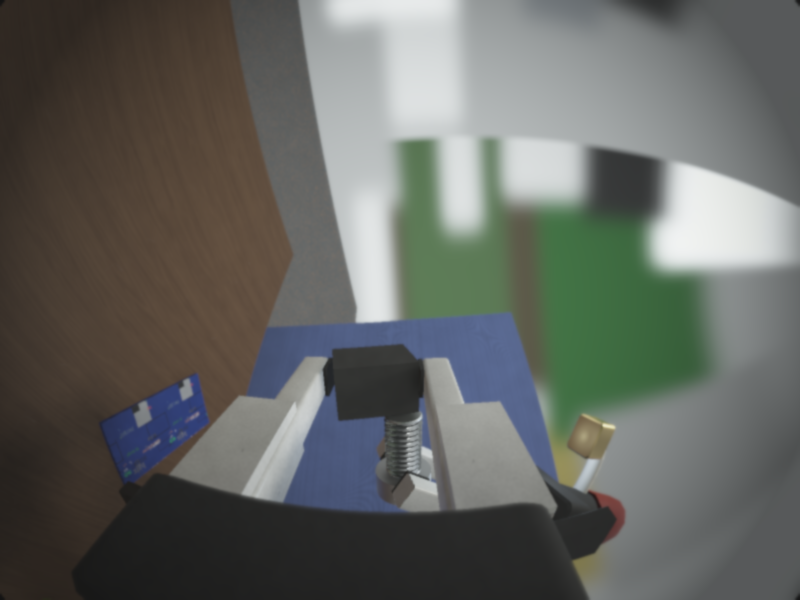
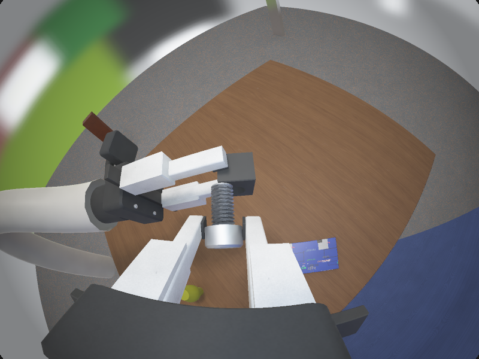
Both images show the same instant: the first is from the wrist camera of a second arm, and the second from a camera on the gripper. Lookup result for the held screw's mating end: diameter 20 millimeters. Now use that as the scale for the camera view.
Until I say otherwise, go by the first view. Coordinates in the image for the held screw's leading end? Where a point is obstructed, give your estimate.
(403, 413)
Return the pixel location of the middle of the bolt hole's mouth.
(368, 405)
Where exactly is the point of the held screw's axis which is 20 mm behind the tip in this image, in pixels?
(403, 445)
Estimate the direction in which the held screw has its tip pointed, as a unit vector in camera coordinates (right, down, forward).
[-0.01, -0.99, -0.12]
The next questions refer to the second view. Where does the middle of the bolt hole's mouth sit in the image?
(234, 190)
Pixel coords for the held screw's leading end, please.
(221, 186)
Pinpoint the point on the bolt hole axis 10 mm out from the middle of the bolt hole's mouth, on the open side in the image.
(235, 200)
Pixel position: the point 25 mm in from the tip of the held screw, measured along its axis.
(222, 214)
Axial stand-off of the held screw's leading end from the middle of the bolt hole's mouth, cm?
0.10 cm
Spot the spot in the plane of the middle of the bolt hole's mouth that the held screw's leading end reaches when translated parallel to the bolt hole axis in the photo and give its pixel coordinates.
(221, 185)
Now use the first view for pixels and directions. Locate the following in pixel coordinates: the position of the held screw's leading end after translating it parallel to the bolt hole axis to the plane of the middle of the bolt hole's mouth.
(403, 412)
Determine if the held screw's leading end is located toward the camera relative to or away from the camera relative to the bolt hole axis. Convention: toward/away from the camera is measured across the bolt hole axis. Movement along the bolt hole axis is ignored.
toward
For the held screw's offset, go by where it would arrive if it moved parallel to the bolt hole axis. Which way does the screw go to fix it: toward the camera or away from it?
Away from the camera, 8.3 mm.
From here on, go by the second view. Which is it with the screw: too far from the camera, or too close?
Too close to the camera, 15.7 mm.
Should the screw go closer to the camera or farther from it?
Farther
